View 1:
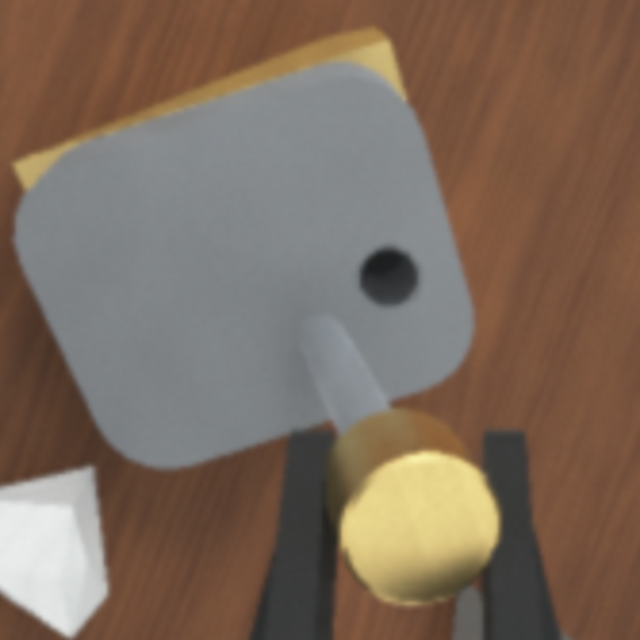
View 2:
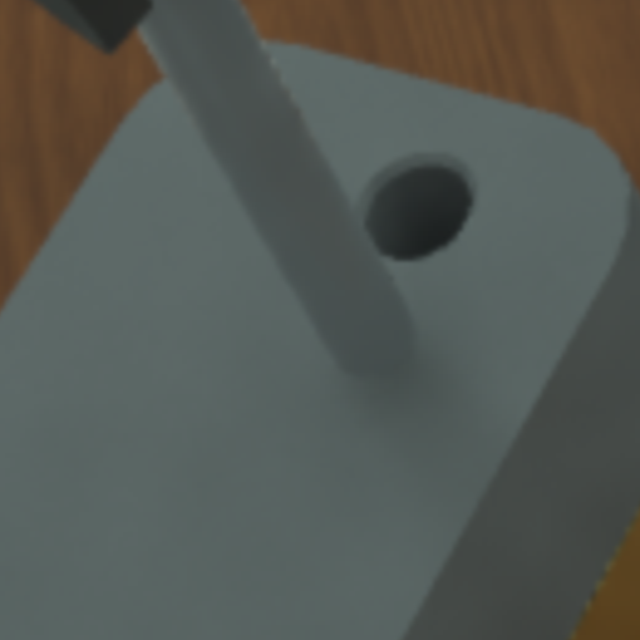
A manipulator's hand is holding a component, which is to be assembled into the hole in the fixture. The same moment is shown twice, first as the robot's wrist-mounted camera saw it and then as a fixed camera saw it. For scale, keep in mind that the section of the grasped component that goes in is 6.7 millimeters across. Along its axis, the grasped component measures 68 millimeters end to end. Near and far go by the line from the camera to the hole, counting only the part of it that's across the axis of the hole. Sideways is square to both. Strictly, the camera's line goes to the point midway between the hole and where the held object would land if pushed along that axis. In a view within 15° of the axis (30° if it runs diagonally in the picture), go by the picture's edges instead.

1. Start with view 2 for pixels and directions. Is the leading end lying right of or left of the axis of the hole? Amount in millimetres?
8.0 mm left
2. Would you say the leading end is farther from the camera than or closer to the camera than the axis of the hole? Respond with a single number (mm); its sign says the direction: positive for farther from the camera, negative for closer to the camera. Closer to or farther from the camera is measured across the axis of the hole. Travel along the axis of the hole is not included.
-9.7
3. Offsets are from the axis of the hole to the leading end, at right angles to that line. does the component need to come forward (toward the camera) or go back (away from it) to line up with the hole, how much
back, 9.7 mm
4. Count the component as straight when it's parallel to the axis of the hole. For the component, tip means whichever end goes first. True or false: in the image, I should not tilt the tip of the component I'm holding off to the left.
True
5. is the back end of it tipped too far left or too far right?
right
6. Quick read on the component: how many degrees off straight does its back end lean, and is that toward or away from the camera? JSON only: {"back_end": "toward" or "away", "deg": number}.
{"back_end": "away", "deg": 4}
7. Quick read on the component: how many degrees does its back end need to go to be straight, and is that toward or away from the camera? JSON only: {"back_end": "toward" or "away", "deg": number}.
{"back_end": "toward", "deg": 4}
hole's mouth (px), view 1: [389, 279]
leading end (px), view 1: [321, 336]
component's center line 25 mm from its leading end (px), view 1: [348, 388]
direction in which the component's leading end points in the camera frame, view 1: [-0.23, -0.39, 0.89]
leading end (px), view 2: [372, 338]
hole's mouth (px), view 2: [414, 207]
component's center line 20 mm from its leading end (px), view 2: [272, 162]
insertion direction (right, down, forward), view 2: [0.25, 0.57, 0.79]
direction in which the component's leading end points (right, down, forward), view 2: [0.22, 0.65, 0.72]
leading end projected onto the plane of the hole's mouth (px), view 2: [383, 353]
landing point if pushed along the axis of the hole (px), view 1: [320, 332]
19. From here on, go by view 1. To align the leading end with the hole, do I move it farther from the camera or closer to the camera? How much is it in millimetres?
5.4 mm closer
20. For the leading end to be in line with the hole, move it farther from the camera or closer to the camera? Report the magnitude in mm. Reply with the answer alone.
5.4 mm closer
